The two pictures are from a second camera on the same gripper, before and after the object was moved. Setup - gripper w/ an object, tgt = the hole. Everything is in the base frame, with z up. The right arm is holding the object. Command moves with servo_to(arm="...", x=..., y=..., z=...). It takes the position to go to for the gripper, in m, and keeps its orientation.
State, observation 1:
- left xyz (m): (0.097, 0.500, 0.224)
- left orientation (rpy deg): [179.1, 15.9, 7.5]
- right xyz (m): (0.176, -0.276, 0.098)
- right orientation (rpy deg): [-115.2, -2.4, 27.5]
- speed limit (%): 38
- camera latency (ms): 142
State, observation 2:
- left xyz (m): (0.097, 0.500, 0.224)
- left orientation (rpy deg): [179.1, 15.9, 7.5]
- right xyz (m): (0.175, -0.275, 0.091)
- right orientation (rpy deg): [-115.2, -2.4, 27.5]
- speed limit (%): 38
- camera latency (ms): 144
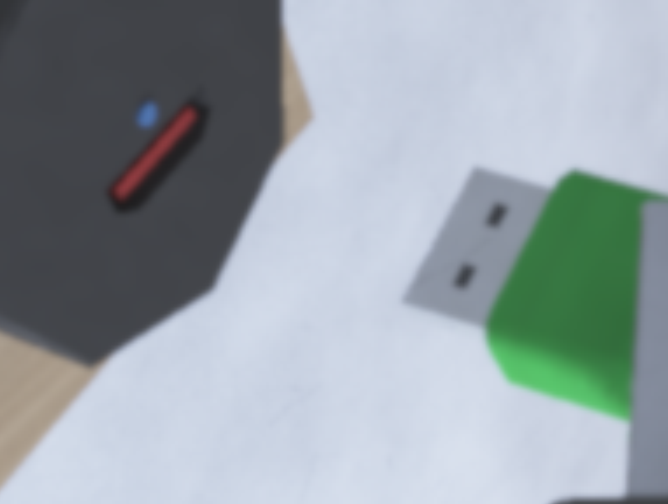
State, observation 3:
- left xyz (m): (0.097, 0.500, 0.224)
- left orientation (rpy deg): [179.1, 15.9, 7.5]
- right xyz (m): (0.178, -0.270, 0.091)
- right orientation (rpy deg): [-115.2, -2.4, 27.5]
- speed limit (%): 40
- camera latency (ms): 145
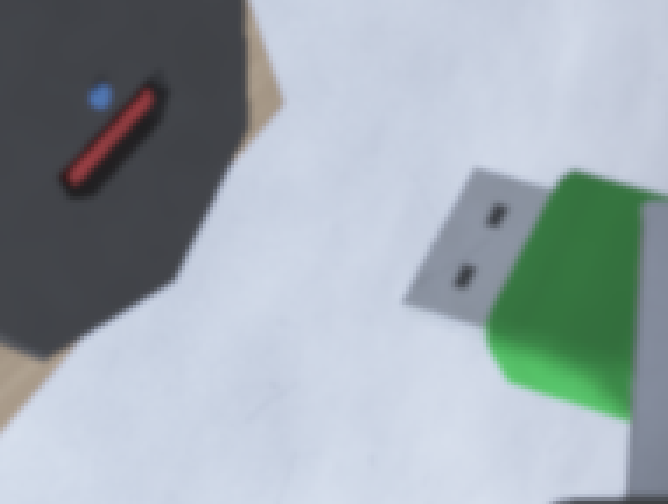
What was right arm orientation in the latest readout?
[-115.2, -2.4, 27.5]
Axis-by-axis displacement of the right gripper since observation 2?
(0.003, 0.005, 0.000)
